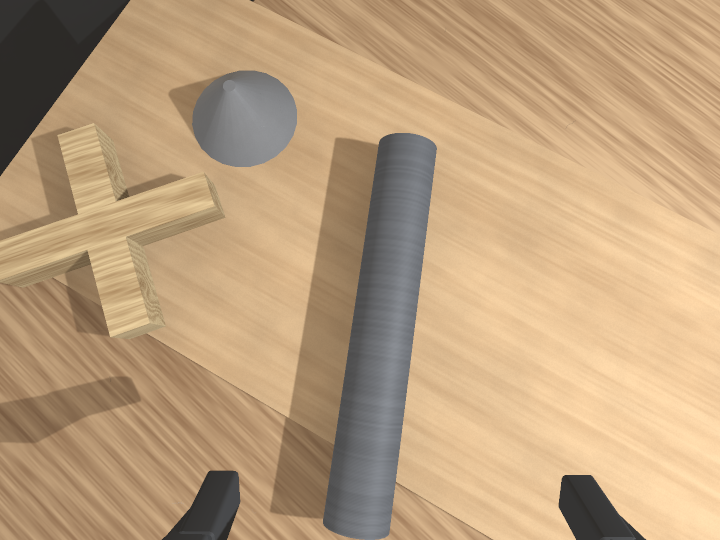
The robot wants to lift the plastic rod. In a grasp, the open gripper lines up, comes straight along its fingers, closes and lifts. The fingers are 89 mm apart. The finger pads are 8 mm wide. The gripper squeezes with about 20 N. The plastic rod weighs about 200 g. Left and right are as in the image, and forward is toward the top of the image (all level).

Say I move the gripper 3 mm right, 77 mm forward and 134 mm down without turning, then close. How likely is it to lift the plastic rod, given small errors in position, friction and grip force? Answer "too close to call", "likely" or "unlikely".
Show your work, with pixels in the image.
Open fingertips: [309, 288] and [462, 289]
Their height above the table: 18 mm
Way in: clear.
The fingers overlap it by 21 mm from their tips.
Width at the pads: 36 mm
Once gripped, the pads press on it about 10° from head-on.
Weight: about 200 g
Center of mass: [383, 322]
The pads can hold that.
Answer: likely
